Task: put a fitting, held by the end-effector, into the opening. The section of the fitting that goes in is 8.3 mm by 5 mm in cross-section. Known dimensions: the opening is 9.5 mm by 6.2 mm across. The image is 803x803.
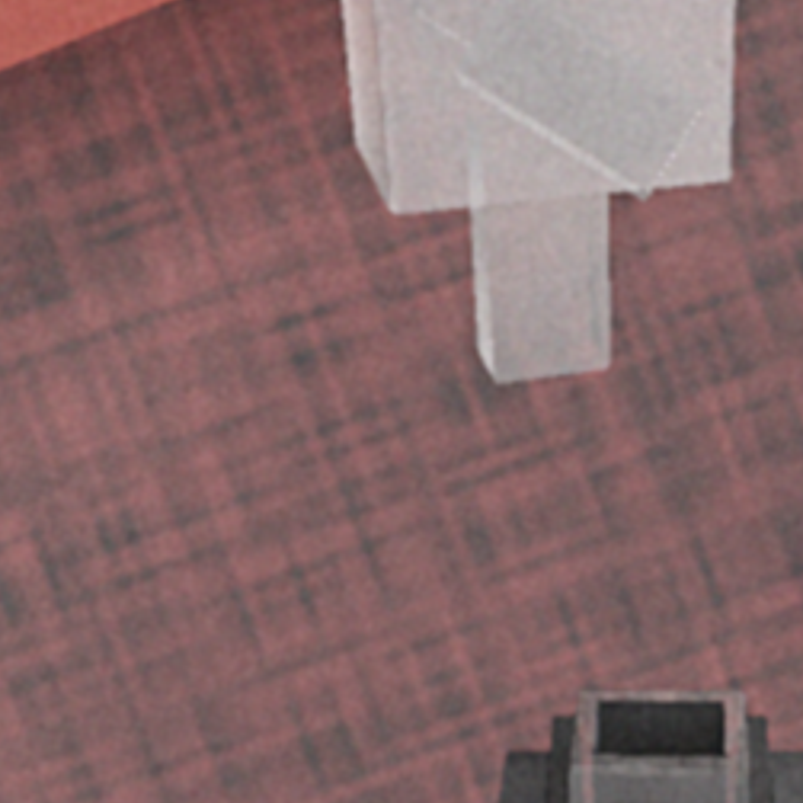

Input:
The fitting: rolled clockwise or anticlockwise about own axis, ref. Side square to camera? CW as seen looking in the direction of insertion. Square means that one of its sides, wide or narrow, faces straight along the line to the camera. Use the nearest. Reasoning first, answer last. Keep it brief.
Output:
Across its tip, its midline runs from [489, 369] to [597, 354]
Square to the camera, that would run from [488, 363] to [599, 360]
So it's rolled about 13° anticlockwise
Final answer: anticlockwise

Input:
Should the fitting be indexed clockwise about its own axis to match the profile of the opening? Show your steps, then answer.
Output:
Across its tip, its midline runs from [489, 369] to [597, 354]
Matched to the opening, that would run from [488, 361] to [599, 362]
So it's rolled about 19° anticlockwise
Final answer: yes

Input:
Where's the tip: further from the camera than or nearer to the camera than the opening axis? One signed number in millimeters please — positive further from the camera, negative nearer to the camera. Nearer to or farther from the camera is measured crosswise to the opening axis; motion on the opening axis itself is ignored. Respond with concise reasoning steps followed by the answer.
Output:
Tip at [544, 362], opening at [660, 727]
Gap along the axis ≈ 23.8 mm
Pushed straight in, it lands at [554, 635]
Its miss has a component of 94.5 px further from the camera
Scale that way ≈ 8.32 px/mm
Offset = 94.5 / 8.32 = 11.4 mm
Final answer: 11.4
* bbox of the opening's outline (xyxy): [591, 699, 727, 757]
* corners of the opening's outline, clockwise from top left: [597, 699], [725, 701], [727, 757], [591, 755]
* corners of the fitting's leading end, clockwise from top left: [482, 355], [588, 342], [606, 368], [496, 383]
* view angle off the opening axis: 50 degrees
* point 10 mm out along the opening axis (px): [660, 612]
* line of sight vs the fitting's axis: 65 degrees
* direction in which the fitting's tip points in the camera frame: [0.00, 0.90, 0.45]
